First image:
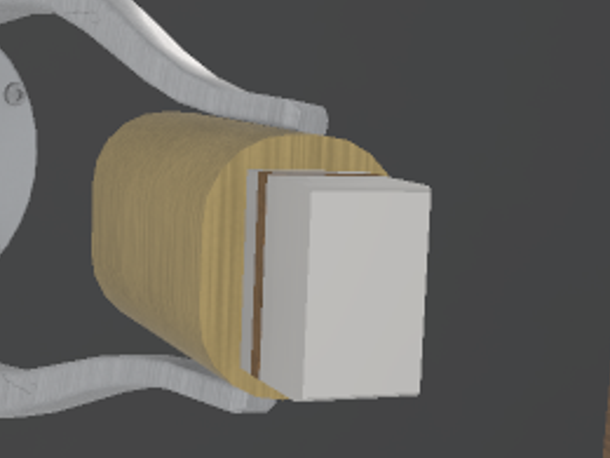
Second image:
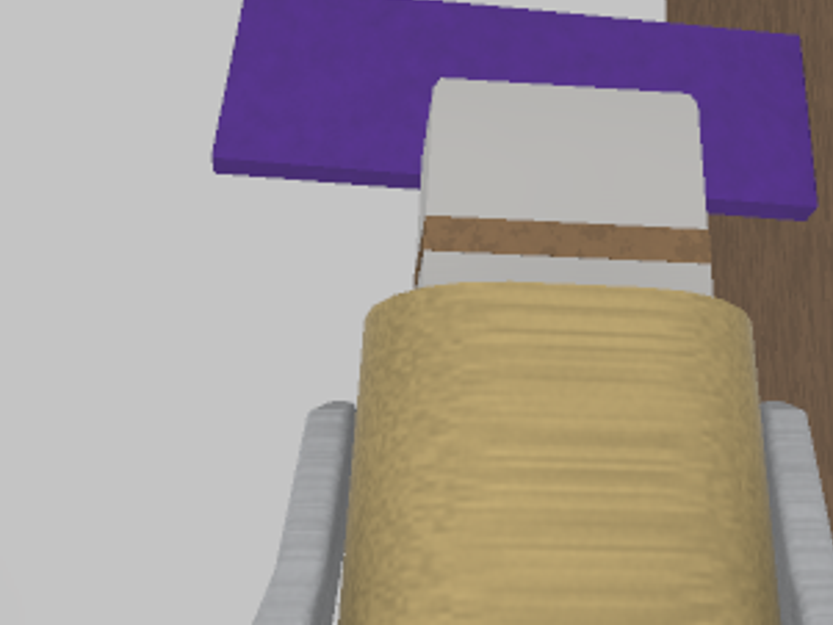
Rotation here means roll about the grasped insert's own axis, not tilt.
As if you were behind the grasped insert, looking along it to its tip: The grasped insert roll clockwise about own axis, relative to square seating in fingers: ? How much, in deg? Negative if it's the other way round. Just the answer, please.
+9
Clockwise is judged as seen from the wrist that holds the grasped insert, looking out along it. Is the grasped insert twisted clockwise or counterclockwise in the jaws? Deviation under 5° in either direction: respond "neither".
clockwise
